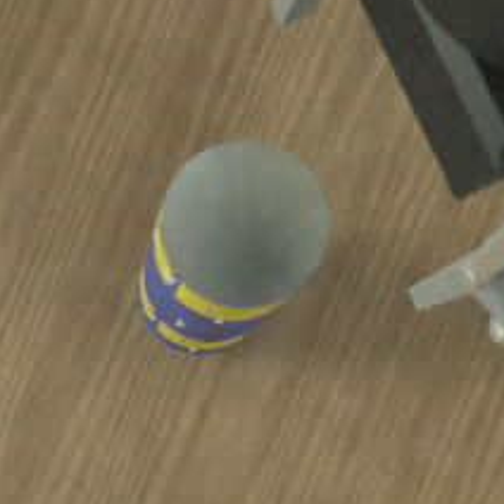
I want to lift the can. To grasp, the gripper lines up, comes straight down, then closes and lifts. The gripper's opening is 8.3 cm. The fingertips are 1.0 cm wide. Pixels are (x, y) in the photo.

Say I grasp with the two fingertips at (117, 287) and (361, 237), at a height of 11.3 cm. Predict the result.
It's held firmly, and lifts cleanly.
